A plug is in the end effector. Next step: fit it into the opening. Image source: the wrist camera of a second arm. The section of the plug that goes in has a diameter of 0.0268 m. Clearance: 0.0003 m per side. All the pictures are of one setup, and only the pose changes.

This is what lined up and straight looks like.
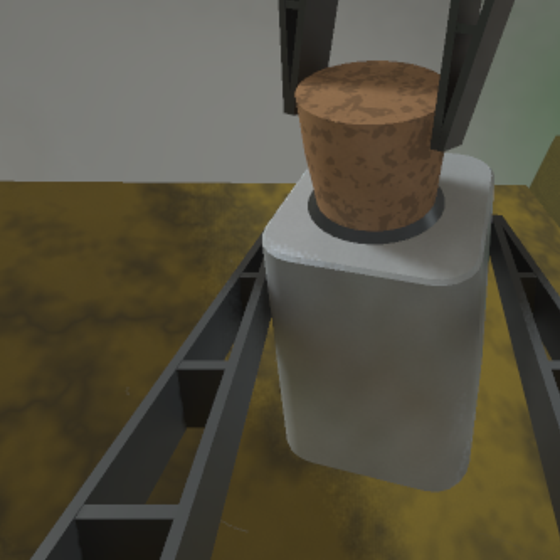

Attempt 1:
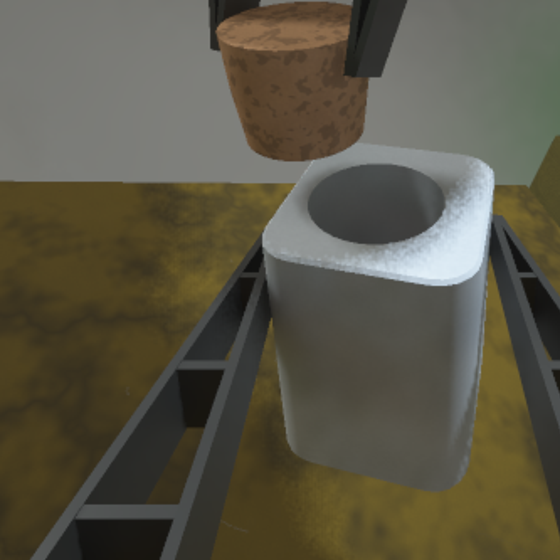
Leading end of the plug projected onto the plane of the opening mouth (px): (309, 180)
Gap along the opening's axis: 12.1 mm

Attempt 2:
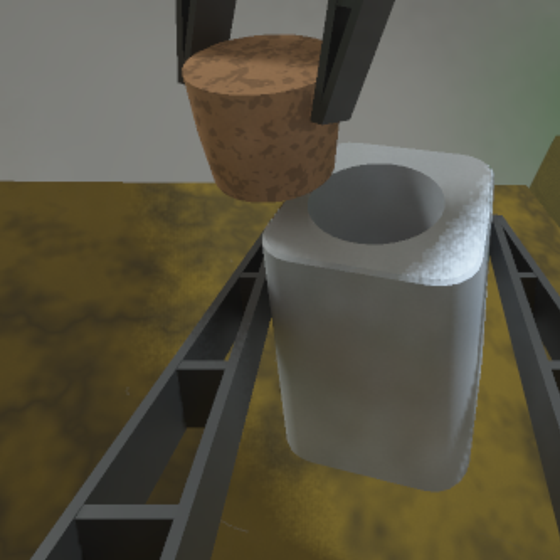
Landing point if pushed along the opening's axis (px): (278, 194)
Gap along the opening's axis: 6.6 mm
